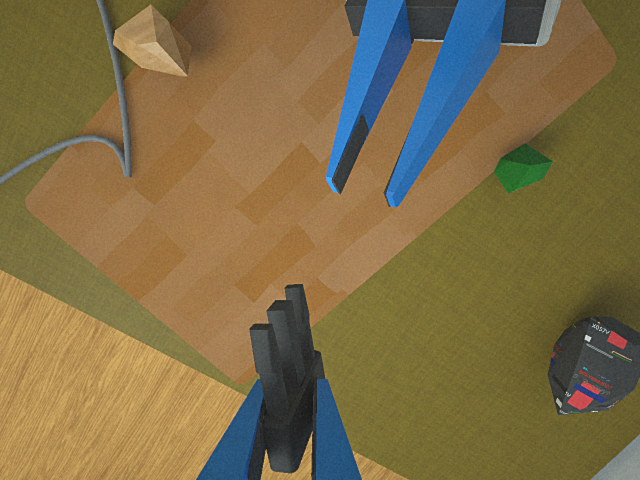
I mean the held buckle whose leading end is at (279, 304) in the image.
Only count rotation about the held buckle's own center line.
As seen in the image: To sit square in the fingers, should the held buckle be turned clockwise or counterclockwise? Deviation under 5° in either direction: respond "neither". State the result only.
counterclockwise
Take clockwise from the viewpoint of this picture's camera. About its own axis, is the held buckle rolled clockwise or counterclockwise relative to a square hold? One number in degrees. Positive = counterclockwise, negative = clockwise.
-15
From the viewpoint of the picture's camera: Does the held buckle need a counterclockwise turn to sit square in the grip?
yes
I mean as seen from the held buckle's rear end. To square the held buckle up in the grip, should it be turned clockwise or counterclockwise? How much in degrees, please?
clockwise, 15°
